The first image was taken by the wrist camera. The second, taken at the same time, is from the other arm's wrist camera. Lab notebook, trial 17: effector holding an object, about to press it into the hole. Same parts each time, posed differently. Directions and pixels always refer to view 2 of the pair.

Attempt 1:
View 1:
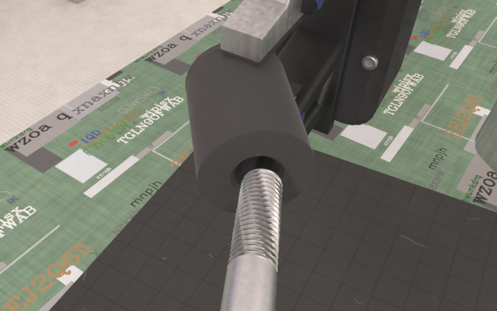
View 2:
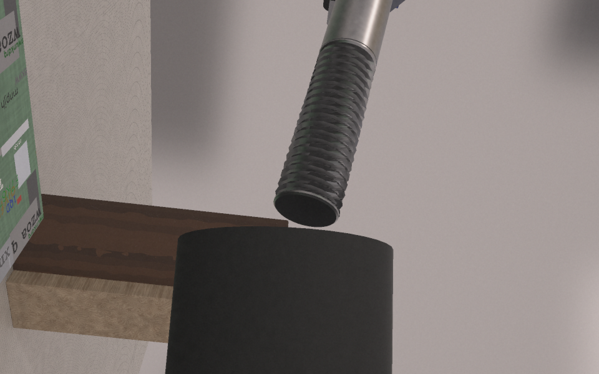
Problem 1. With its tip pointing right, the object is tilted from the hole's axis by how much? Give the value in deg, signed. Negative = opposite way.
-12
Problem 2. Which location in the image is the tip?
(305, 211)
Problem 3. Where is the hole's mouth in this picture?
(285, 247)
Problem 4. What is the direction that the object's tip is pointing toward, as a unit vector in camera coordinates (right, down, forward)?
[-0.24, 0.84, -0.49]

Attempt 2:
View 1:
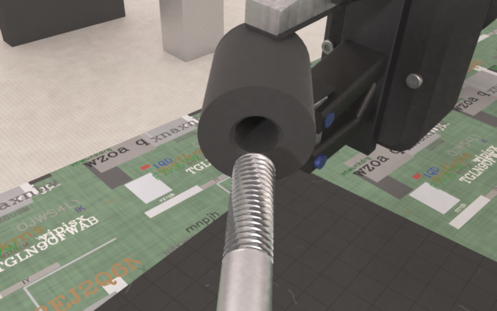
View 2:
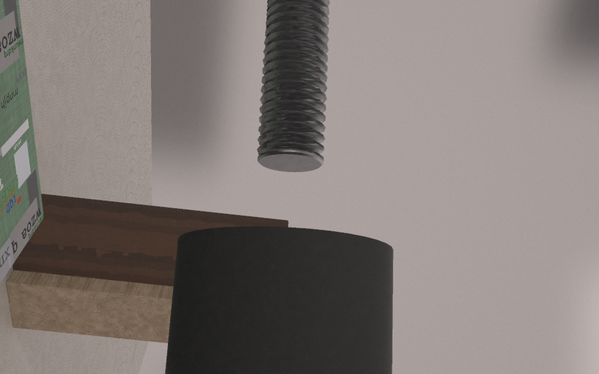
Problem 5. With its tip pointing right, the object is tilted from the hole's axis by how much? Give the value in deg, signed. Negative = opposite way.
0
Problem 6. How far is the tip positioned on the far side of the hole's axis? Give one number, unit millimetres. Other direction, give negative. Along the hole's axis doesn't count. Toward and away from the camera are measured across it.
0.0
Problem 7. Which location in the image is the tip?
(290, 163)
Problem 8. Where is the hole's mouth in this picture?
(285, 247)
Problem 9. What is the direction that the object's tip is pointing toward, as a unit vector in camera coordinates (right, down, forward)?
[-0.05, 0.97, -0.25]
